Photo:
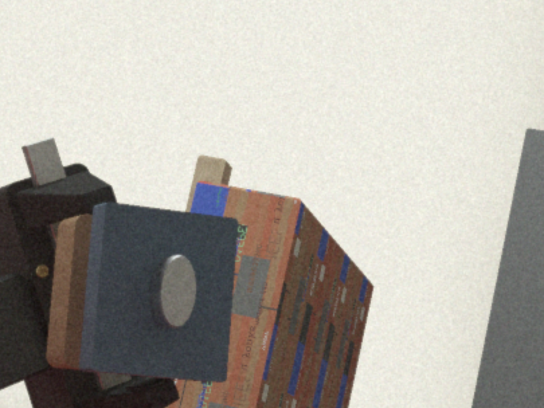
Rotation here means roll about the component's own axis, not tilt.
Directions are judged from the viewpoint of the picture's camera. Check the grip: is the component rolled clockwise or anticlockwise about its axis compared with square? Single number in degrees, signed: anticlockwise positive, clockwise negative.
-24
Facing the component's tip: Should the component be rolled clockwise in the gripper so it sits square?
no
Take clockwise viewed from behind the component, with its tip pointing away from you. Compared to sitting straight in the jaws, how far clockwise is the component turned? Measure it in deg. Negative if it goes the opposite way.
-24
